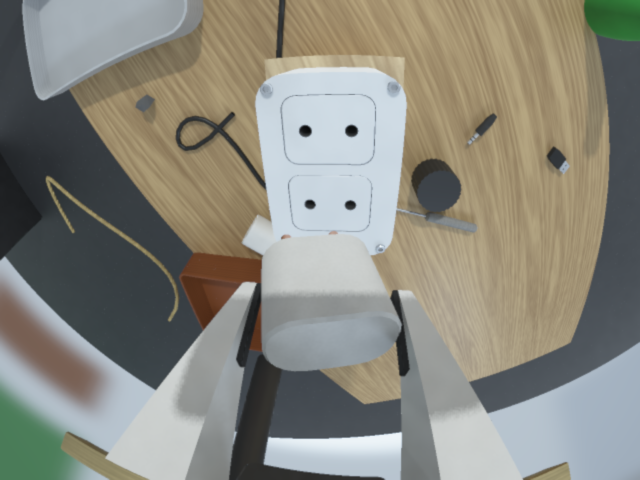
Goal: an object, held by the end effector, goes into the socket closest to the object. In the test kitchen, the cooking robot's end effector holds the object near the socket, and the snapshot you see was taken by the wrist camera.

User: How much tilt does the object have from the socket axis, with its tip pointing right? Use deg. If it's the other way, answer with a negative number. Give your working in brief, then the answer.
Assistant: Tip at (309, 236)
50 mm back along its center line: (332, 340)
If it were straight, that would be at (288, 346)
The difference has a component of 43.0 px right
At about 3.68 px/mm, that's 43.0 / 3.68 = 11.7 mm
Its back end leans asin(11.7 / 50) = 14° that way, so its tip points left
=> -14
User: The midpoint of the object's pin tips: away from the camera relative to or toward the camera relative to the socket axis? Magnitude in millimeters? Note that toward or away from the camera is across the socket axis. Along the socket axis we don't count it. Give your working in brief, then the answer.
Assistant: Tip at (309, 236), socket at (330, 204)
Gap along the axis ≈ 23.9 mm
Pushed straight in, it lands at (315, 205)
Its miss has a component of 3.3 px away from the camera
Scale that way ≈ 1.81 px/mm
Offset = 3.3 / 1.81 = 1.8 mm
=> Away, 1.8 mm
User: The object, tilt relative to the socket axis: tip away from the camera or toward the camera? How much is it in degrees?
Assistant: Away, 5 deg
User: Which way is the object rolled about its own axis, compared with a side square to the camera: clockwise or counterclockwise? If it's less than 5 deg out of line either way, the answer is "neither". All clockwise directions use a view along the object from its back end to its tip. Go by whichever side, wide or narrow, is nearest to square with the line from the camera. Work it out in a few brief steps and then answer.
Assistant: Across its tip, its midline runs from (281, 238) to (337, 234)
Square to the camera, that would run from (281, 242) to (337, 230)
So it's rolled about 10° clockwise
=> Clockwise
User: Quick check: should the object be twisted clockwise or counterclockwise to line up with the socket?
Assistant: counterclockwise
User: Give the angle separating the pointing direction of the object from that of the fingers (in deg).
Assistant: 13 deg
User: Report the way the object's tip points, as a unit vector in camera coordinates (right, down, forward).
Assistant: [-0.15, -0.56, 0.82]
